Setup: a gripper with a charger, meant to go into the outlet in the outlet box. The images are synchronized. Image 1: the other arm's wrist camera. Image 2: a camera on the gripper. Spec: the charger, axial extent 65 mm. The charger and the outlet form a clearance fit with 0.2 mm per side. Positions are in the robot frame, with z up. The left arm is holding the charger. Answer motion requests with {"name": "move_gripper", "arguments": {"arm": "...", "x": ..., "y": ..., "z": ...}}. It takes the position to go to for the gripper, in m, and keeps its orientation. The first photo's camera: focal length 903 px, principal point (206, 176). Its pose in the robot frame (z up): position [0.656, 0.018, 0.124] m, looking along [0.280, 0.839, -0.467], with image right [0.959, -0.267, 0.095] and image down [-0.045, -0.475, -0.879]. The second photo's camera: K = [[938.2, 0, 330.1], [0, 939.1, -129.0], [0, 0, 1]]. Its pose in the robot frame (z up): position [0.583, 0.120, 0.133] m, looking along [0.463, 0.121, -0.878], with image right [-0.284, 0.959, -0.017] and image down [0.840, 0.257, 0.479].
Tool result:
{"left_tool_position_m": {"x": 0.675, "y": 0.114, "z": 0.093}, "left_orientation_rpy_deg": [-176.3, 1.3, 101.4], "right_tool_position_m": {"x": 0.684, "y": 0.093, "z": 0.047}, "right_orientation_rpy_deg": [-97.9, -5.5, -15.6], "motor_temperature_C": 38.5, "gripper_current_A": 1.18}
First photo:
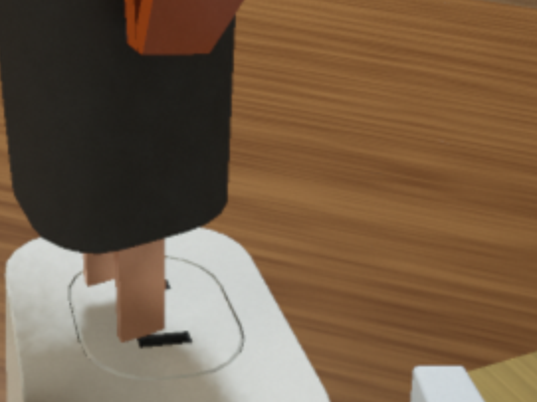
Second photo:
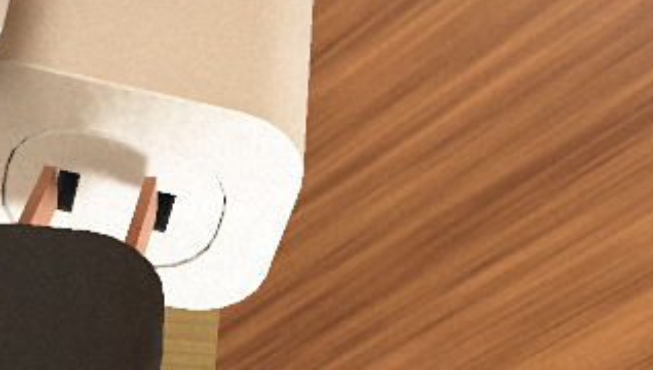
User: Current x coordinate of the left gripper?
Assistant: 0.675 m
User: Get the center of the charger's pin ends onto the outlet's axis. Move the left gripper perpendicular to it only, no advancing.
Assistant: {"name": "move_gripper", "arguments": {"arm": "left", "x": 0.680, "y": 0.116, "z": 0.093}}
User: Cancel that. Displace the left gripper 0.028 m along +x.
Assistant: {"name": "move_gripper", "arguments": {"arm": "left", "x": 0.703, "y": 0.114, "z": 0.093}}
